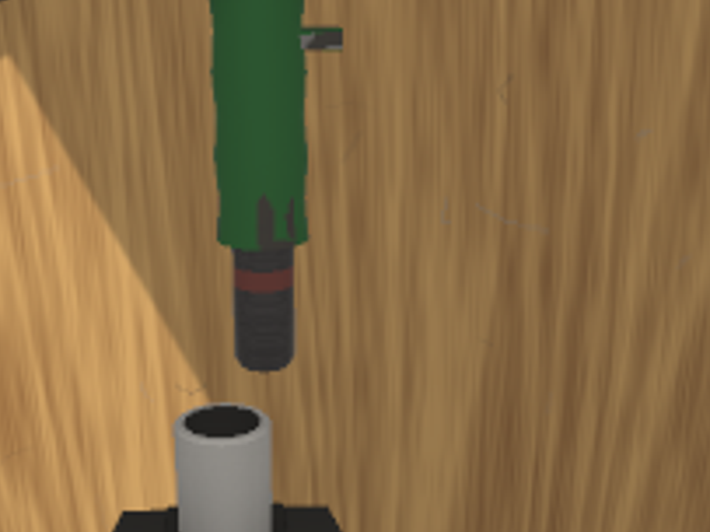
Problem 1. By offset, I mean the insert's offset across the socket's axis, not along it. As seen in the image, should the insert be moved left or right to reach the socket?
Left

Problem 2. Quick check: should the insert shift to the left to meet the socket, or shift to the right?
It should shift to the left.

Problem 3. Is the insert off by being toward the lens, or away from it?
Away from the lens, 19.1 mm.
